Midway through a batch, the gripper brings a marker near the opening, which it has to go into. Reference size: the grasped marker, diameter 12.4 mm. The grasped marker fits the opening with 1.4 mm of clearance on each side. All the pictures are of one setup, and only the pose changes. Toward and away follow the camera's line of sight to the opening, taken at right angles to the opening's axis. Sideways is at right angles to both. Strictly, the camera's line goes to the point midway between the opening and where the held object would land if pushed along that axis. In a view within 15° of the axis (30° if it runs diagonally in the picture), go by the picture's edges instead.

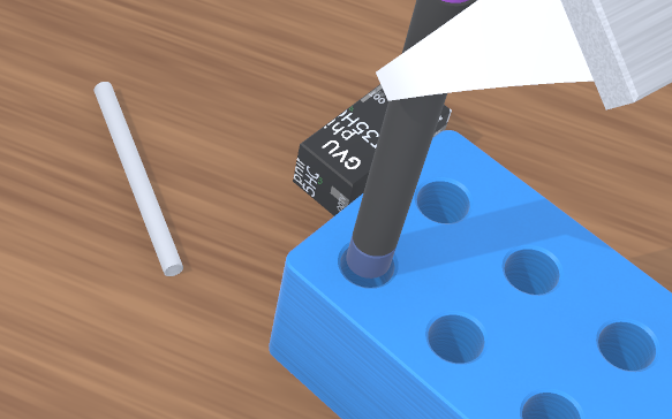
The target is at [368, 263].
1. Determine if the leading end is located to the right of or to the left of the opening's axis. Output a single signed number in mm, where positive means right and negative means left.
-0.1

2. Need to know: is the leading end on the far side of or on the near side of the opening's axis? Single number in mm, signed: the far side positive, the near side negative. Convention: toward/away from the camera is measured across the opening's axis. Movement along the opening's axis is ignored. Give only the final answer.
0.1

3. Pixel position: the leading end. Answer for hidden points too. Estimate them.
[367, 261]

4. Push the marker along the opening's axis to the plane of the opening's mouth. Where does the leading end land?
[367, 262]

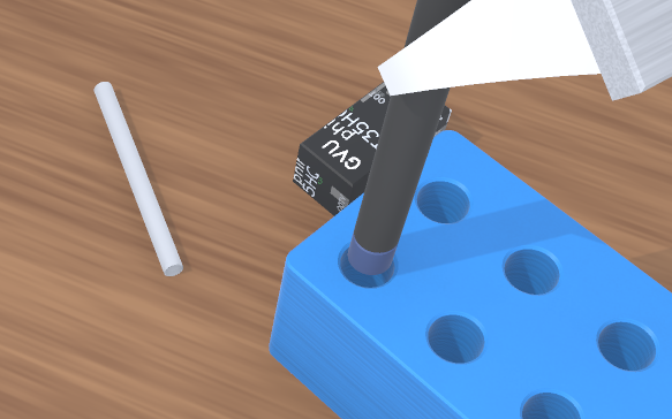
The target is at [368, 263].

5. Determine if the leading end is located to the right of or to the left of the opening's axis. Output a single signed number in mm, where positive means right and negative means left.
0.0

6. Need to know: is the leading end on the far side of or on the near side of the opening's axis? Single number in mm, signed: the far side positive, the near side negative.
0.0

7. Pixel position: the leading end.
[369, 258]

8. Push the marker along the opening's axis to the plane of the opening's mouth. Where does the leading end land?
[368, 263]

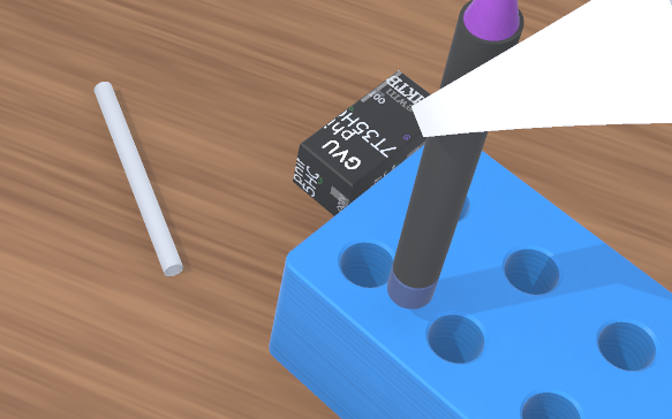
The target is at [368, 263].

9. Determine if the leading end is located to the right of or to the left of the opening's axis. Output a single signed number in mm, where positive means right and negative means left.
13.2

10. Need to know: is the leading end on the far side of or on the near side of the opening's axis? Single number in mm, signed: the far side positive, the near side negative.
-10.9

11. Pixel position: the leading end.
[409, 291]

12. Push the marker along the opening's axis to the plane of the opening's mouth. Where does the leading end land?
[403, 308]

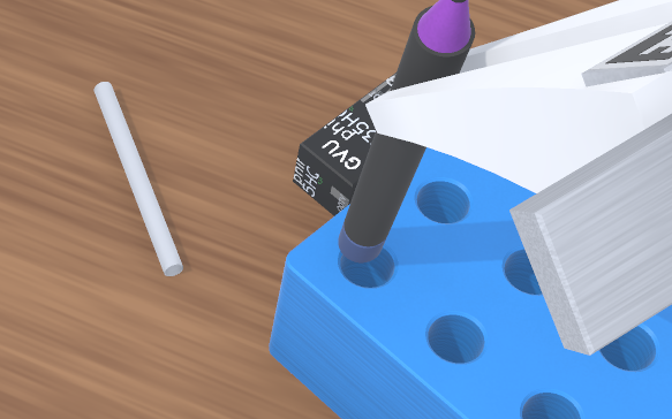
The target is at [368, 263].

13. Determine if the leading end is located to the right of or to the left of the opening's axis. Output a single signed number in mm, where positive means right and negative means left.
-3.7

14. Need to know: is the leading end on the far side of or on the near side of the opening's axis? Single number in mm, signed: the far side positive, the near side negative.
3.3

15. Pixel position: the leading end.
[359, 244]

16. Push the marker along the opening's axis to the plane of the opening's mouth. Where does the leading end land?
[357, 250]
